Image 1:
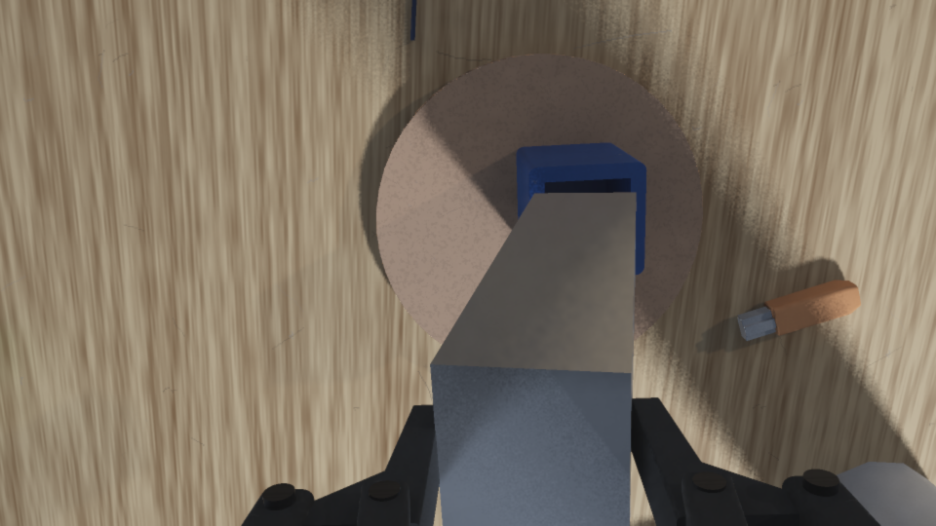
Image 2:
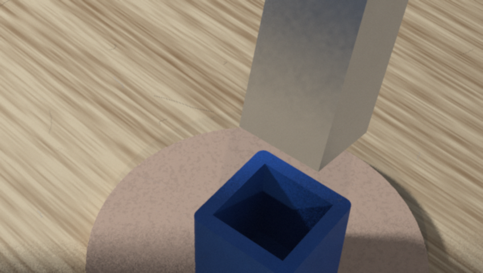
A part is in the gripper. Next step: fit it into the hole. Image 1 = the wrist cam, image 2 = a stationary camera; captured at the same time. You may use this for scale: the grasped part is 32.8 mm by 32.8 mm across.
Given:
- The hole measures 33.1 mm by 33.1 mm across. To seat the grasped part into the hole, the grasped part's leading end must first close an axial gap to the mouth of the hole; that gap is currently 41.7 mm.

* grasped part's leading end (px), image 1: (584, 241)
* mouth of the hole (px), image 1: (587, 222)
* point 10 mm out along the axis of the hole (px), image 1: (592, 228)
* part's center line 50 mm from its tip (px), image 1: (572, 292)
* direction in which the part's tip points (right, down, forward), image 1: [0.21, -0.31, 0.93]
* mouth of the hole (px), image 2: (273, 209)
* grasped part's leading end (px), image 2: (303, 129)
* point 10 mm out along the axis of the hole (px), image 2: (274, 193)
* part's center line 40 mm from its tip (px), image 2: (329, 30)
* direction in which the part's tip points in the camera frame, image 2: [-0.17, 0.79, 0.59]
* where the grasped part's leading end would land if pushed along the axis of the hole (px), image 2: (294, 201)
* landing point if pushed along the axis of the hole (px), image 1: (566, 213)

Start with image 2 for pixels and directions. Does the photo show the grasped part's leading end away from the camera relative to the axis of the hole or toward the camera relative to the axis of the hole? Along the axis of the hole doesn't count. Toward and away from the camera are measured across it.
away

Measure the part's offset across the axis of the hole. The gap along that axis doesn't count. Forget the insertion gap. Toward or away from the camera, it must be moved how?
Toward the camera

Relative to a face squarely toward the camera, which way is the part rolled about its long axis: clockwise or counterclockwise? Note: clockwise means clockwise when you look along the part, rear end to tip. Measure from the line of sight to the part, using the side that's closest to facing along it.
clockwise

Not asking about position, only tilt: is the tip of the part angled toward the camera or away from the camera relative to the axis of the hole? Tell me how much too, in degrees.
toward, 12.2°

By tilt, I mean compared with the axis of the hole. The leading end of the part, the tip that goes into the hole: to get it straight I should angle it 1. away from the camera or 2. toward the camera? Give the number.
1

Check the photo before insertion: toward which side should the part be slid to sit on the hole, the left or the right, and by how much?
The left, 7.8 mm

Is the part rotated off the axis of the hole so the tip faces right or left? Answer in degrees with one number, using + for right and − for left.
-6.5

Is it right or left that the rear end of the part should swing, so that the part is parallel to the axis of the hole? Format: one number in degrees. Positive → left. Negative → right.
6.5

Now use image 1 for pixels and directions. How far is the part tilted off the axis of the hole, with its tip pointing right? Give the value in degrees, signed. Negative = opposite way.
13.7
